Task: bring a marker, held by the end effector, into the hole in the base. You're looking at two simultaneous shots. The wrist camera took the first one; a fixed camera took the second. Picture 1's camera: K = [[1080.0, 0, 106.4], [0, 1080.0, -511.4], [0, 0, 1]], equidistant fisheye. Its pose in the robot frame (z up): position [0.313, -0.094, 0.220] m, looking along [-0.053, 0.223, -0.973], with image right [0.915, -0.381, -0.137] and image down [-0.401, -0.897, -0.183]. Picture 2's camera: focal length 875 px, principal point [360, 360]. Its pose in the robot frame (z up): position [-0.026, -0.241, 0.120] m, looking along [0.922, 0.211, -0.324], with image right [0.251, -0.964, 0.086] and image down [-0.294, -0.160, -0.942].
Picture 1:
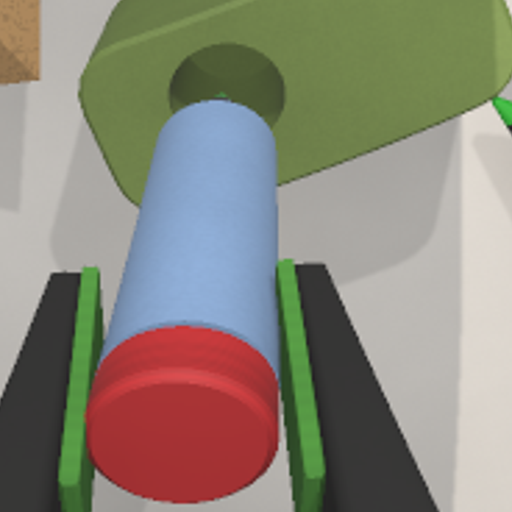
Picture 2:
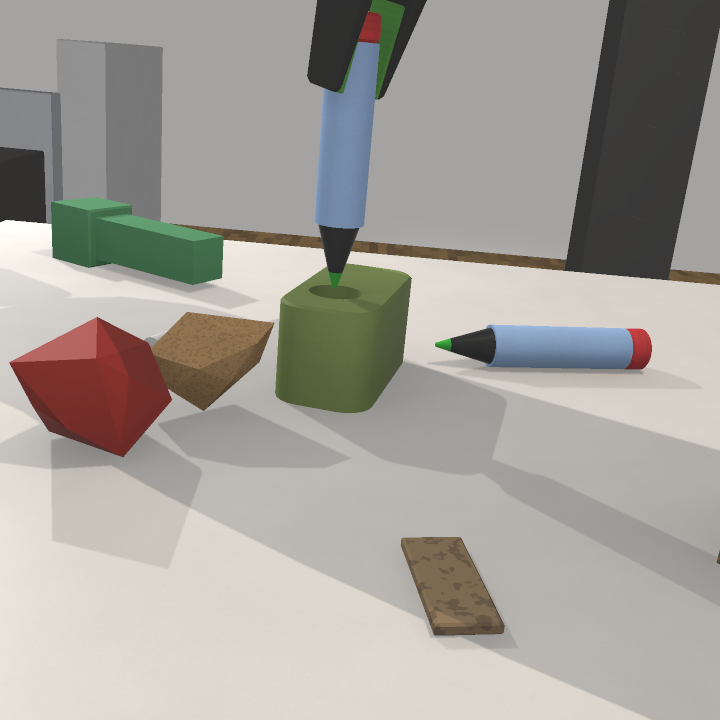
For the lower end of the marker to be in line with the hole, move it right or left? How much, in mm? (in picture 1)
right, 0.9 mm

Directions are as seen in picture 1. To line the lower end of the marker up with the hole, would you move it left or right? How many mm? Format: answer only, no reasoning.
right, 0.9 mm
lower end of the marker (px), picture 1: [221, 98]
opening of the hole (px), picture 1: [226, 96]
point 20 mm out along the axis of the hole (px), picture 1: [222, 140]
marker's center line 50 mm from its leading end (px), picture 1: [206, 231]
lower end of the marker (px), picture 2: [334, 287]
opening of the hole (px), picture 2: [335, 291]
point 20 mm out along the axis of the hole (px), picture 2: [340, 239]
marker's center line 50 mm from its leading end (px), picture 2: [344, 150]
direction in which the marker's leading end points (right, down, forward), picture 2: [-0.08, 0.94, 0.32]
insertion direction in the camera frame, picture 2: [-0.09, 0.94, 0.32]
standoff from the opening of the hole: 1.9 mm
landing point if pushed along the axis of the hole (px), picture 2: [333, 292]
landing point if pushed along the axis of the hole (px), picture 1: [222, 94]
